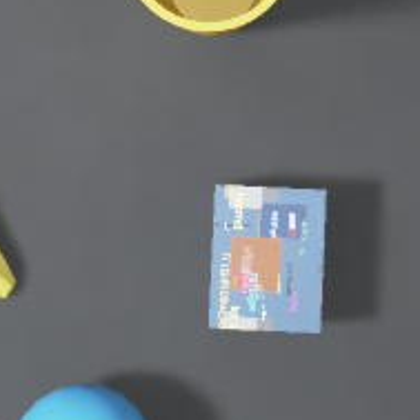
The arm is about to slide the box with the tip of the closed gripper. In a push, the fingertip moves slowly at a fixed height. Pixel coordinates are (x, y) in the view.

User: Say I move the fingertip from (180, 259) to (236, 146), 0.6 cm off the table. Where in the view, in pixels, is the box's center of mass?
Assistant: (266, 255)

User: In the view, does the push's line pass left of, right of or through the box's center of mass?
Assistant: Left of it

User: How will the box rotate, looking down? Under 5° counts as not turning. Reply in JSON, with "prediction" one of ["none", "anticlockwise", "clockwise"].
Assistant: {"prediction": "clockwise"}
